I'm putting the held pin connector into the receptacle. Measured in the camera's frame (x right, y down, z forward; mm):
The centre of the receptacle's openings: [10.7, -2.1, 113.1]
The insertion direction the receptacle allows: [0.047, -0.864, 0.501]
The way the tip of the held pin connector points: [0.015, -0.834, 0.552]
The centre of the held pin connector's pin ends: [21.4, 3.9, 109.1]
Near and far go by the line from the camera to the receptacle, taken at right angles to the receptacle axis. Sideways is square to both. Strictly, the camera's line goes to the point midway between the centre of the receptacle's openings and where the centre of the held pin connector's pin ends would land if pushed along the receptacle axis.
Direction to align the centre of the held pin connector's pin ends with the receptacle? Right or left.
Left
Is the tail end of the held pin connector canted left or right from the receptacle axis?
Right
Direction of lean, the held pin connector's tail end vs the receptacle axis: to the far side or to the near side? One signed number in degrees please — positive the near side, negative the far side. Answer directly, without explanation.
3.1
